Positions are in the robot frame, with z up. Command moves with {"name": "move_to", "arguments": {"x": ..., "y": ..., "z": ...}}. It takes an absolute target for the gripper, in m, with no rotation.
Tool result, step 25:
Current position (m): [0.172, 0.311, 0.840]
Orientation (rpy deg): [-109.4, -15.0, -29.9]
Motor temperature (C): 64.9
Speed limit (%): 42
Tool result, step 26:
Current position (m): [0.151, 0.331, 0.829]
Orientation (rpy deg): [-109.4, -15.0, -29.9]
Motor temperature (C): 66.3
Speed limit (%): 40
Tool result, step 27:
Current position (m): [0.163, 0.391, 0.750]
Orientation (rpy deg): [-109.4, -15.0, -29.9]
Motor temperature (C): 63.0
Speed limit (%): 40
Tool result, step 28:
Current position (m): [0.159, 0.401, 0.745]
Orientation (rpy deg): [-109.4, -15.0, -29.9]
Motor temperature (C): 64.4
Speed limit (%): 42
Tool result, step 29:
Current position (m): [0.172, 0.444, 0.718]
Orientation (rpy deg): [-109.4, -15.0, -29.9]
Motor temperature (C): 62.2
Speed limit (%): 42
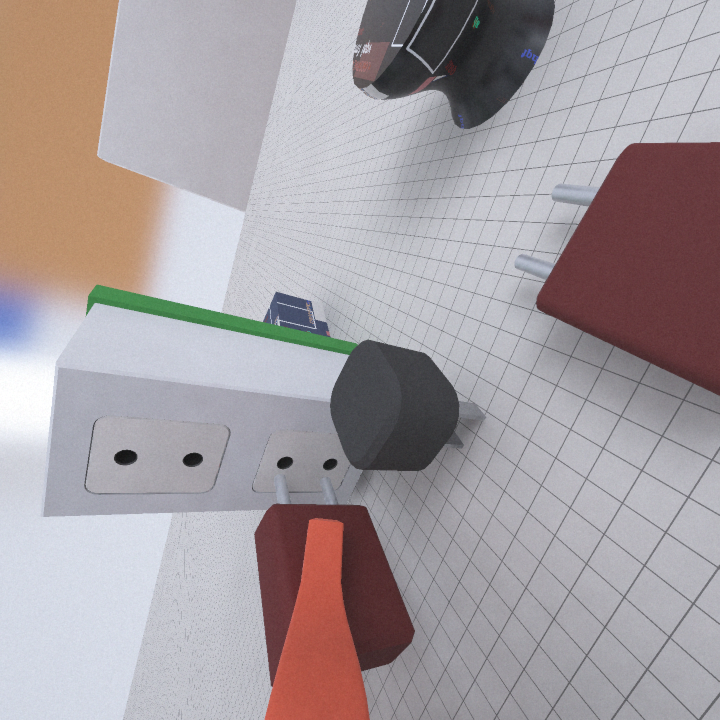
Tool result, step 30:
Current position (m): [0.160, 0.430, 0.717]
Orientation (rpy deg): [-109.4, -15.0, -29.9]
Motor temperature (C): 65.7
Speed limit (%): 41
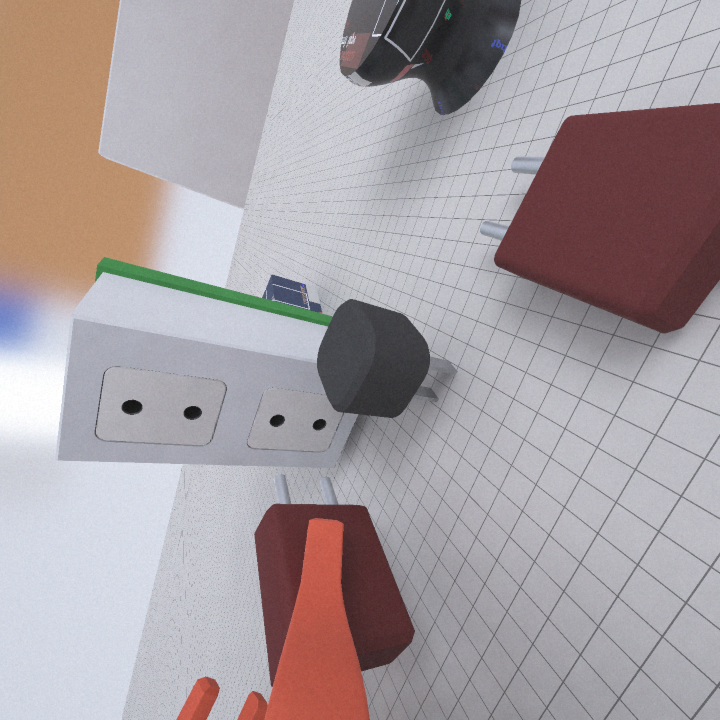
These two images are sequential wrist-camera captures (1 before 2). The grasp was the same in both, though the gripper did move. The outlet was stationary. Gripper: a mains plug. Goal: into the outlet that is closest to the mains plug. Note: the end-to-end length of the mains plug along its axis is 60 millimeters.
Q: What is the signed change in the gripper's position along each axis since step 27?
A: [-0.003, 0.039, -0.033]
